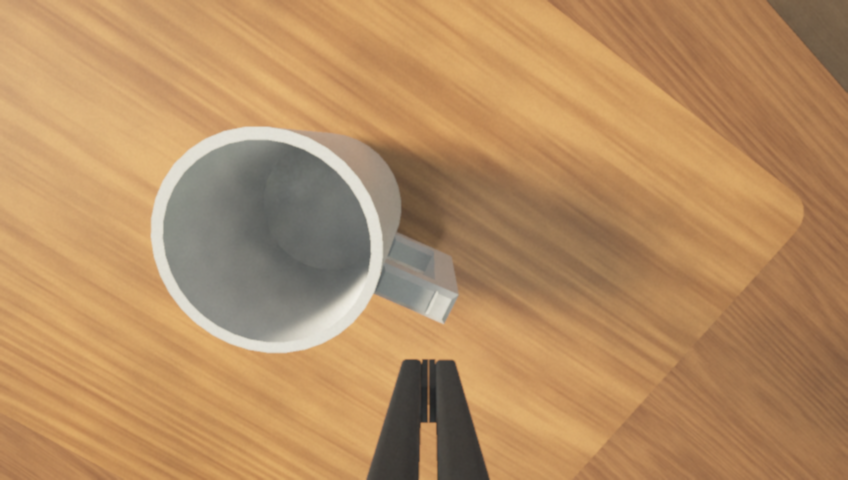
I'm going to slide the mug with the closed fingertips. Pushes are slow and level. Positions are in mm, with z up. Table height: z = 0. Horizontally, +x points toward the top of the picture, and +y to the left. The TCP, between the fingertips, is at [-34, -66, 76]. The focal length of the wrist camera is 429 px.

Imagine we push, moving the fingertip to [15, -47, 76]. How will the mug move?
It slides, and turns counterclockwise by about 25° (seen from above).

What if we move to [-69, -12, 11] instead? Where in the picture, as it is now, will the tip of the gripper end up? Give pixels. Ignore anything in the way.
[324, 369]
